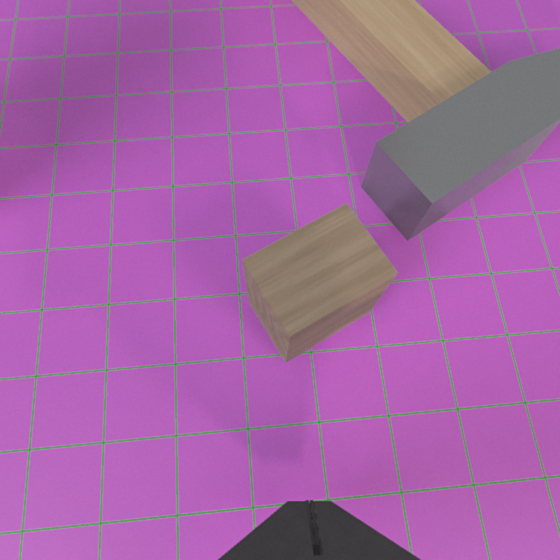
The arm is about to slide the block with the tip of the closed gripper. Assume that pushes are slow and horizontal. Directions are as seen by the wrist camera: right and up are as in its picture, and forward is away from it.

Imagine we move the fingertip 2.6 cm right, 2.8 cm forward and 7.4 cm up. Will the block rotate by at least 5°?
Yes.

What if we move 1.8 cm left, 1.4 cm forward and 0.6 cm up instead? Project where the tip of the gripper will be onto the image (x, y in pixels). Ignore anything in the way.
(243, 480)

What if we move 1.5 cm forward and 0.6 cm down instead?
(305, 517)

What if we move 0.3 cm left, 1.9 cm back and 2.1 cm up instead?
(299, 473)
